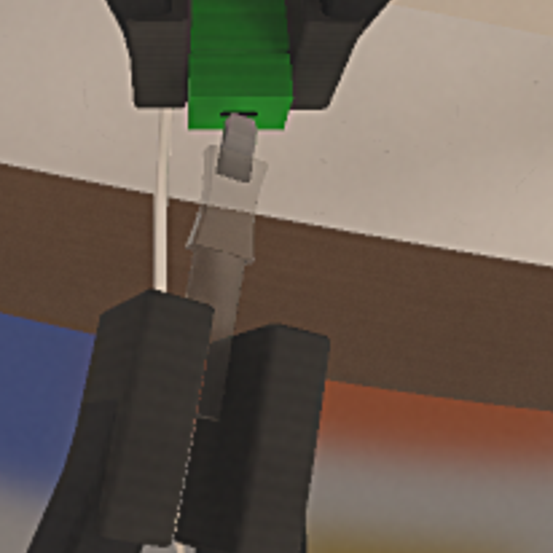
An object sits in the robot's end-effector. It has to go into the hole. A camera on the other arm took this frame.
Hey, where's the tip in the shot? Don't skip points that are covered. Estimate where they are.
(242, 117)

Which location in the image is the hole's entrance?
(239, 114)

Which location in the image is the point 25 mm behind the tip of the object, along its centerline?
(214, 284)

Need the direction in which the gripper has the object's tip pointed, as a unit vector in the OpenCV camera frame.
[0.18, -0.87, 0.45]

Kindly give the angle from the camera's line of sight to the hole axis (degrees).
63°

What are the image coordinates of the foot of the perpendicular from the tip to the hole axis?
(239, 133)

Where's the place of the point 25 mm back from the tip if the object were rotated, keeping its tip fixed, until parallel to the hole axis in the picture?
(249, 288)

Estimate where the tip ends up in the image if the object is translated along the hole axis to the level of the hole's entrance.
(241, 97)

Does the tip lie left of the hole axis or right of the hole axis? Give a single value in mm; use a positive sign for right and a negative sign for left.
+0.5

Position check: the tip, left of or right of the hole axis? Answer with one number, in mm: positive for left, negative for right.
-0.5

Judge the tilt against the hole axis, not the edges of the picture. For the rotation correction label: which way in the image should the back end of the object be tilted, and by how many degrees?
Right, 10°

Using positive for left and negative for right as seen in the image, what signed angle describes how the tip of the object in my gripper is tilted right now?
-10°

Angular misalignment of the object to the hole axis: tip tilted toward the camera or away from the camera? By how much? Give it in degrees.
Away, 2°

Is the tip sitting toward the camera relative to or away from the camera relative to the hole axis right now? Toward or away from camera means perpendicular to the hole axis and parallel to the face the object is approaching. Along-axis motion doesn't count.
Toward

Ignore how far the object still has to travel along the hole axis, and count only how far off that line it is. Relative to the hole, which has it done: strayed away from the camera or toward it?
toward

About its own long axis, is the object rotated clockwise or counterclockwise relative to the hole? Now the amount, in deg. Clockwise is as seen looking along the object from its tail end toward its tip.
Unclear from this view: somewhere between 37° clockwise and 1° clockwise. I'd look again from closer, or from another side.

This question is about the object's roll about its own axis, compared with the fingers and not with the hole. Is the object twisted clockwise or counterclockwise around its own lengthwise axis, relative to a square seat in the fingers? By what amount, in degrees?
Hard to tell from this view: somewhere between 16° clockwise and 20° counterclockwise. I'd look again from closer, or from another side.

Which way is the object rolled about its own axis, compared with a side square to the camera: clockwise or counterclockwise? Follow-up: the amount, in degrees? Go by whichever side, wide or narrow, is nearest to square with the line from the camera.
Can't tell exactly from this view: somewhere between 44° clockwise and 8° clockwise. I'd look again from closer, or from another side.
